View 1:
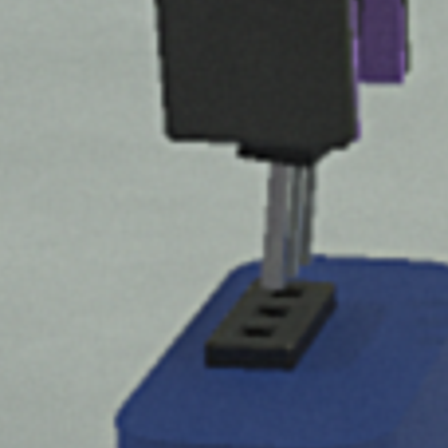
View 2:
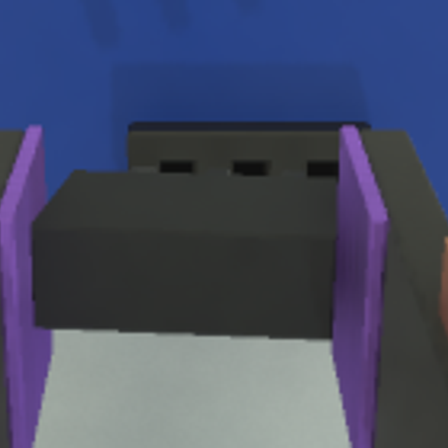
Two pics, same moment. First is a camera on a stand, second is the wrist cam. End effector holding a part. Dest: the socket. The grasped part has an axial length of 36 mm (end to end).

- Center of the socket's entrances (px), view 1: (271, 310)
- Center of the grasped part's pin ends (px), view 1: (286, 274)
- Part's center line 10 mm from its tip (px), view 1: (292, 195)
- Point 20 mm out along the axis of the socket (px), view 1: (261, 153)
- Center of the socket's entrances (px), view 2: (250, 179)
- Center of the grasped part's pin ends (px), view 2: (218, 179)
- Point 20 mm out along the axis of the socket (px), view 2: (258, 250)
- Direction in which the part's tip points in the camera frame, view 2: [0.11, -0.29, 0.95]
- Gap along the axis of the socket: 3.7 mm
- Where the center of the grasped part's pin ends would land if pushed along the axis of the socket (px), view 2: (218, 167)
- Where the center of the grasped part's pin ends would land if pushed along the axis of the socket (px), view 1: (288, 302)

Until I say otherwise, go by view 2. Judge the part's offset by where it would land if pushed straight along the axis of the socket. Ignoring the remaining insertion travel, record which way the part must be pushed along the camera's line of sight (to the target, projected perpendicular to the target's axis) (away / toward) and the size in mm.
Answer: Away, 1.6 mm

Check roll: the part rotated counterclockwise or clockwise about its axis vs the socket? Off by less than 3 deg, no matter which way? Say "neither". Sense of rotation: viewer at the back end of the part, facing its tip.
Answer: neither

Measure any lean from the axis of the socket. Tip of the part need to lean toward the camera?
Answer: Yes

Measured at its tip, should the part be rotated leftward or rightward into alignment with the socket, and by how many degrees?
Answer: Leftward, 5.5°

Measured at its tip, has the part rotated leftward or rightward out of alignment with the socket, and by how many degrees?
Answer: Rightward, 5.5°

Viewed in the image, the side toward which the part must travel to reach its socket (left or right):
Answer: Right

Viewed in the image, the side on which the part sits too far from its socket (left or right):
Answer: Left

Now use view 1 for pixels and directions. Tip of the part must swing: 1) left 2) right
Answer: 2

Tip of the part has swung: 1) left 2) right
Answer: 1

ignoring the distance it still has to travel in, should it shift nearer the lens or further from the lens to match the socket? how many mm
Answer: nearer the lens, 3.1 mm

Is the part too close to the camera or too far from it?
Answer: Too far
